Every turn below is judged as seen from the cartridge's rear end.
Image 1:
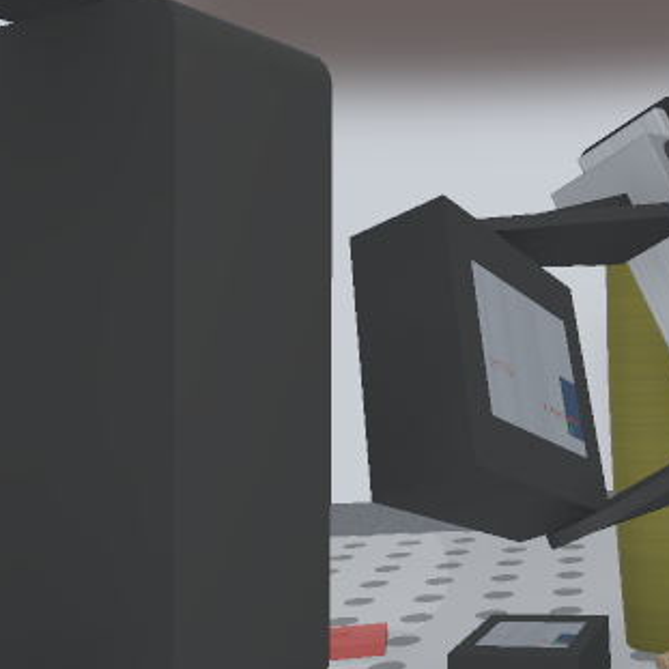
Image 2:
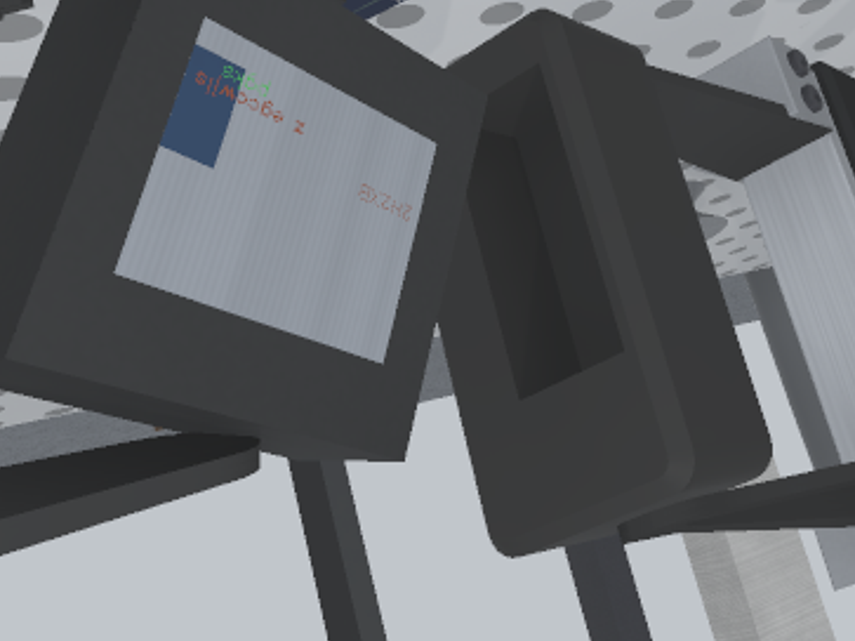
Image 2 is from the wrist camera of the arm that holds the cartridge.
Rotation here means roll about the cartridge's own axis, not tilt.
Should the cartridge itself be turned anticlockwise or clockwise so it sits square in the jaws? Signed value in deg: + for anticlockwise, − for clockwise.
-8

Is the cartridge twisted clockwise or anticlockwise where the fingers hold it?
anticlockwise

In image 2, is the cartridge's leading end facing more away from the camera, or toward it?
away
